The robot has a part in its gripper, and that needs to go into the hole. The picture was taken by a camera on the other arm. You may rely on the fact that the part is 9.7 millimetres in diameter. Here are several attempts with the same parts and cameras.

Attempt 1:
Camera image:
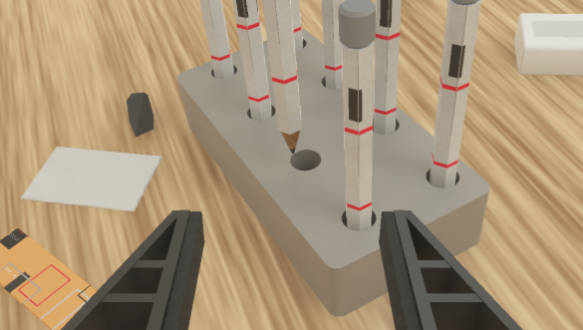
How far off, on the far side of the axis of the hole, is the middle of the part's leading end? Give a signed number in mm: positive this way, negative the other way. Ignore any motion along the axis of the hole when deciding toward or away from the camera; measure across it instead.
-2.3
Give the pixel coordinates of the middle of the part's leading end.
(293,152)

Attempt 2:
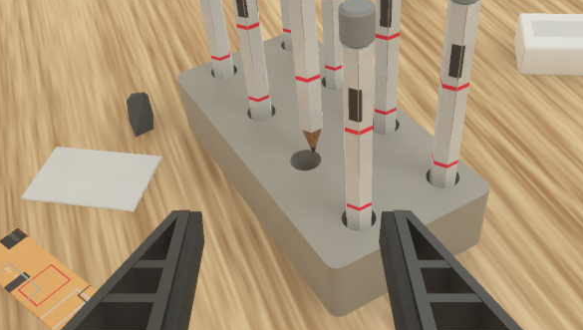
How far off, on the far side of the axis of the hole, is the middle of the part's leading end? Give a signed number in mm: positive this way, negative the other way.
2.1
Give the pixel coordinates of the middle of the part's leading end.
(313,151)

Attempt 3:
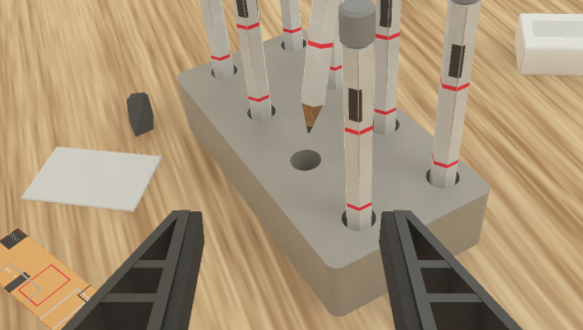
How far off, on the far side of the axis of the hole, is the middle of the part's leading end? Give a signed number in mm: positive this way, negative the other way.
0.7
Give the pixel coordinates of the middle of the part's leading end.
(308,132)

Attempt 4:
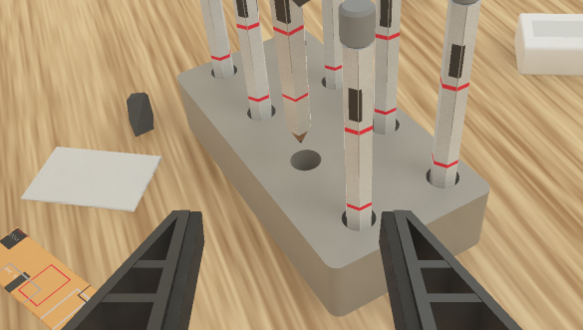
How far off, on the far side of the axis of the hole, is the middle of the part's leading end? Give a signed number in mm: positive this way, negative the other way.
-0.9
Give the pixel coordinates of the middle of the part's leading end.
(300,141)
